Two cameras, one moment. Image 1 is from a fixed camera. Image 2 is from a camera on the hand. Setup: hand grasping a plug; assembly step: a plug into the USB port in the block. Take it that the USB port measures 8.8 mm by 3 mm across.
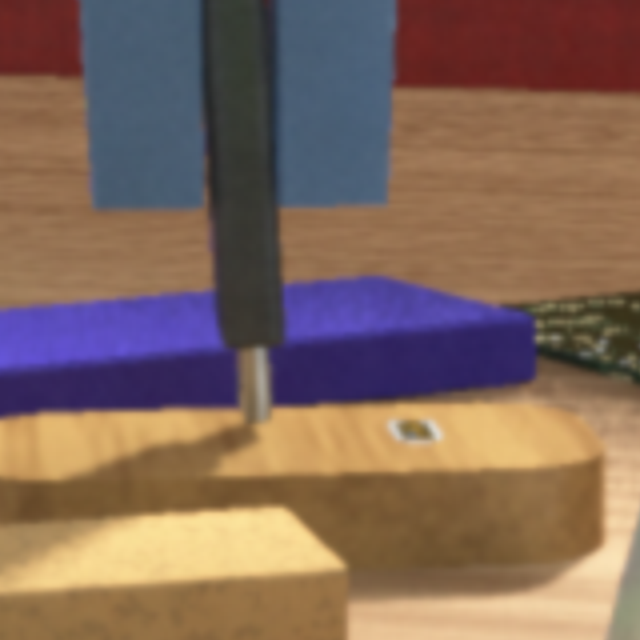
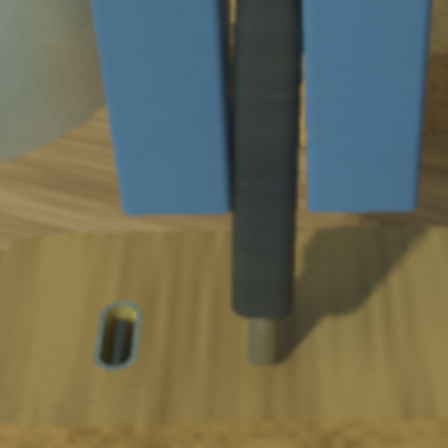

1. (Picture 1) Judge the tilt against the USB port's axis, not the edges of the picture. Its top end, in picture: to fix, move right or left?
right
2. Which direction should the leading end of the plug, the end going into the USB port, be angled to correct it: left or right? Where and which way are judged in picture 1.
left
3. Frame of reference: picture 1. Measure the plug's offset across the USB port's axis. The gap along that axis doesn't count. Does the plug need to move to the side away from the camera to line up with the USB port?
No
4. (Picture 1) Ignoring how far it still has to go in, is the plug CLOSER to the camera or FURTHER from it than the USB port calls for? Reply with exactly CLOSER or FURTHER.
FURTHER
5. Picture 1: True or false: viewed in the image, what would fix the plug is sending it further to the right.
True
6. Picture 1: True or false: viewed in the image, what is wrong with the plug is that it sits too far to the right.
False
